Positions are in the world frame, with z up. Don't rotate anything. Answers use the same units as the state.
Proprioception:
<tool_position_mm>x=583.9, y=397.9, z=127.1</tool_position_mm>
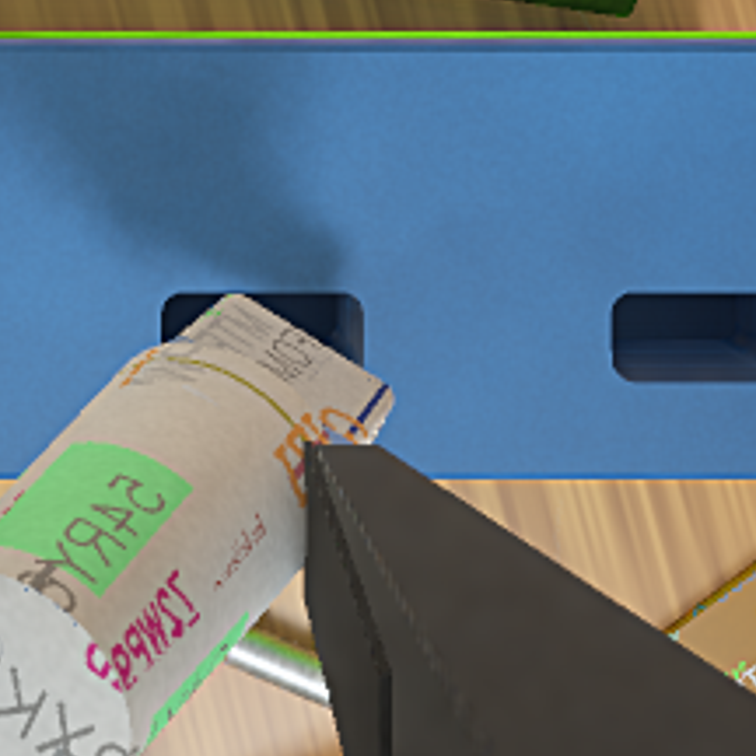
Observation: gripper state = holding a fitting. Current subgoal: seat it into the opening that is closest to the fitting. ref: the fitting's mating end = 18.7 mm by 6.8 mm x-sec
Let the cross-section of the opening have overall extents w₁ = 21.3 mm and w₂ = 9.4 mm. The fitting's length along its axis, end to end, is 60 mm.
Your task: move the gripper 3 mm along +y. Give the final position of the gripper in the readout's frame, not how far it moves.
x=583.9, y=400.9, z=127.1
